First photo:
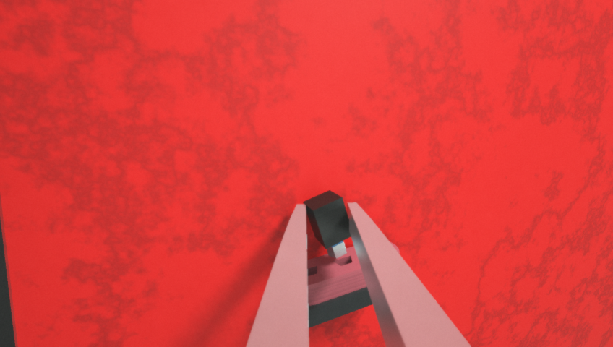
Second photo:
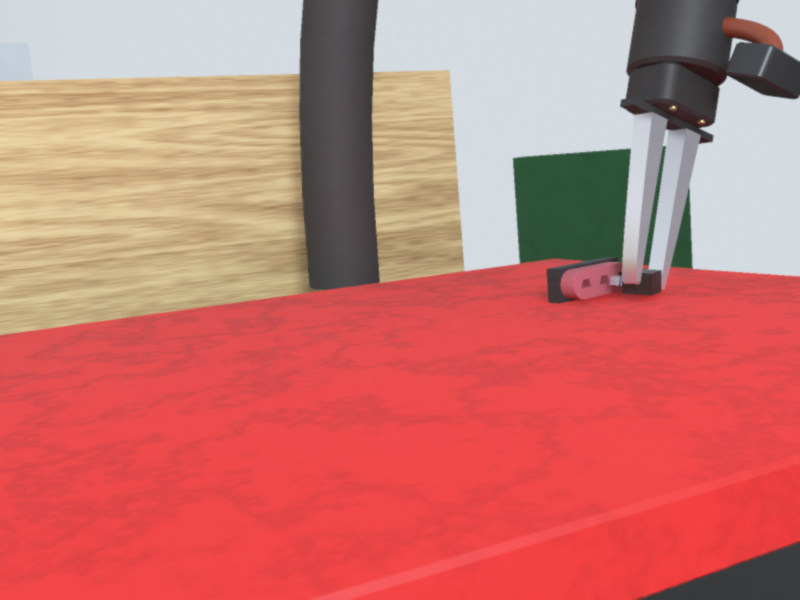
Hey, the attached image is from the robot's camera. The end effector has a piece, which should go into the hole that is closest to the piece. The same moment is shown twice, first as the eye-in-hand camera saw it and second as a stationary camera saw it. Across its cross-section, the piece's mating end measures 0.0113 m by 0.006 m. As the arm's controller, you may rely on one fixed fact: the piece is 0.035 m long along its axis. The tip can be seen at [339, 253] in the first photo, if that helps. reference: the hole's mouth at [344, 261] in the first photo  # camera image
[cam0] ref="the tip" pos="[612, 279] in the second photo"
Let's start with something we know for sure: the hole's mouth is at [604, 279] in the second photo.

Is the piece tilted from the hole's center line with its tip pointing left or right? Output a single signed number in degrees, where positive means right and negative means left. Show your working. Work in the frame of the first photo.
Tip at [339, 253]
30 mm back along its center line: [324, 207]
If it were straight, that would be at [335, 205]
The difference has a component of 11.3 px left
At about 1.86 px/mm, that's 11.3 / 1.86 = 6.1 mm
Its tail end leans asin(6.1 / 30) = 12° that way, so its tip points right
Final answer: 12

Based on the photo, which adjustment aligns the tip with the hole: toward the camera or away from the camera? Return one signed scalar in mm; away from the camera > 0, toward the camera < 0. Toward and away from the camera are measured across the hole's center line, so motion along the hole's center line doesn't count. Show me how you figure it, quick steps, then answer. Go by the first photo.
The first photo: tip at [339, 253], hole at [344, 261]
The second photo: tip at [612, 279], hole at [604, 279]
Let g be the gap along the axis, d the offset away from the first photo's camera, and s the offset to the right in the first photo
s ≈ -2.4 mm
In the first photo it looks 4.1 mm out along the axis: 0.82 g + 0.57 d = 4.1
In the second photo it looks -0.1 mm across the axis (down is positive): 0.97 d - 0.25 s = -0.1
Solving: g = 5.5 mm, d = -0.7 mm
Final answer: 0.7
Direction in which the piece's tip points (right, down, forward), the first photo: [0.30, 0.91, 0.28]
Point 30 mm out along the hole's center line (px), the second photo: [637, 280]
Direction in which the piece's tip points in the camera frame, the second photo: [-0.77, -0.08, 0.63]
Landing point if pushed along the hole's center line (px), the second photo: [606, 279]
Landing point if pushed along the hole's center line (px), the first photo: [340, 262]
